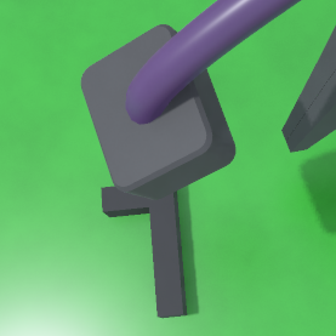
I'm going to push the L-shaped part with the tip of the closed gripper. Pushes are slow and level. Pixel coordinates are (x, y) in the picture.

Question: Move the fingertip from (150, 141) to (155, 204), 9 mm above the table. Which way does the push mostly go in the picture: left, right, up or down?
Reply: down

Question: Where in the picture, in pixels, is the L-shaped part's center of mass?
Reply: (157, 236)

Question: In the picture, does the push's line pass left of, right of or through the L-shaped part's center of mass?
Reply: Through it

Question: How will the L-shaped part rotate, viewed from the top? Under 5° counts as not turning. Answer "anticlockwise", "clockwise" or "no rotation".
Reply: no rotation
